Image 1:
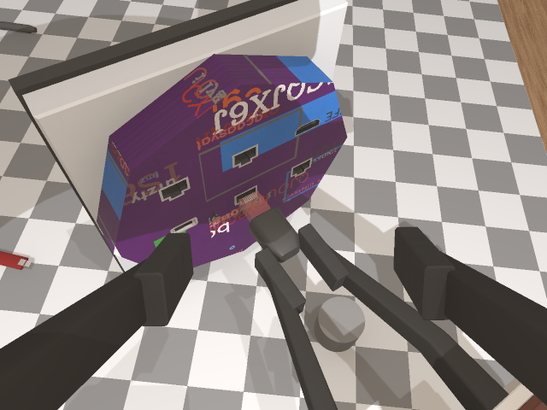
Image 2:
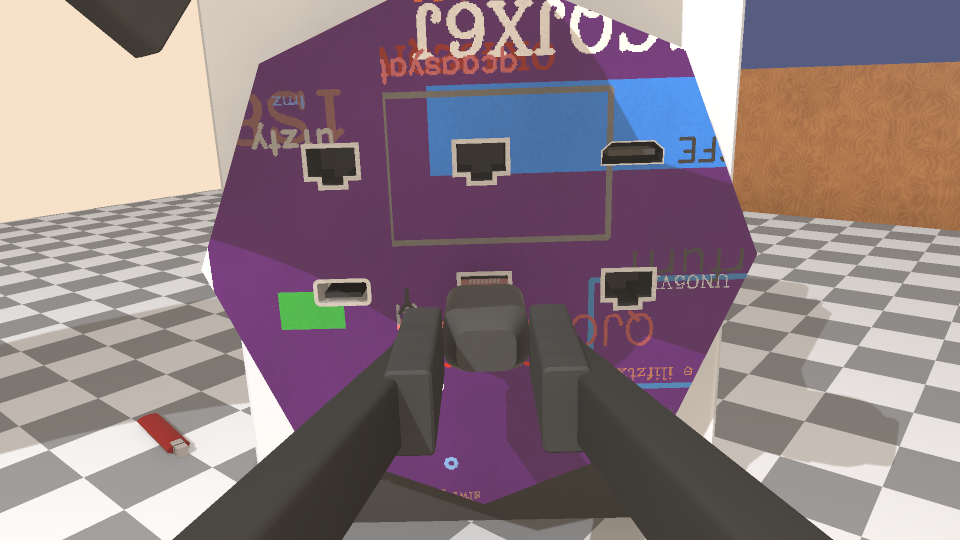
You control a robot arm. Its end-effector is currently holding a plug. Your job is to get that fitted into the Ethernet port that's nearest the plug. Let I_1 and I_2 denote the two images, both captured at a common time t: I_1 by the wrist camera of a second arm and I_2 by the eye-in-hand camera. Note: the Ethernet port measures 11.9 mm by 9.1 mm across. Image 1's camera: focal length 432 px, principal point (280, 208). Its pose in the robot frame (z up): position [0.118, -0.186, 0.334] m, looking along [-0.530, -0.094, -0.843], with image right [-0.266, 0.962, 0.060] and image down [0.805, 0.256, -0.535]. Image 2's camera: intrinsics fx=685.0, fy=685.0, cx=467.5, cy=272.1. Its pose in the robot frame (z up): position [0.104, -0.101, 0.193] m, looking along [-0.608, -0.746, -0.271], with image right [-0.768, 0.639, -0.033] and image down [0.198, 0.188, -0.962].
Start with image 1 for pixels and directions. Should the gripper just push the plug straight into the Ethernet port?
Yes. It's lined up and straight, so slide it straight in.
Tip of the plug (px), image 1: (248, 198)
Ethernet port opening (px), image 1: (245, 195)
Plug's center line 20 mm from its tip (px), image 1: (268, 225)
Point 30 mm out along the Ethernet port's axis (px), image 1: (276, 237)
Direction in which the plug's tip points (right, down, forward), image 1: [-0.56, -0.72, 0.42]
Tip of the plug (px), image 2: (484, 291)
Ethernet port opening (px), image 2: (484, 288)
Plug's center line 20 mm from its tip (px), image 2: (485, 317)
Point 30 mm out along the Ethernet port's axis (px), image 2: (485, 330)
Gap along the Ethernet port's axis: 2.1 mm
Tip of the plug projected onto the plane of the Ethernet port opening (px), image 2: (484, 288)
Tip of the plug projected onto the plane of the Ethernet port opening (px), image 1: (245, 195)
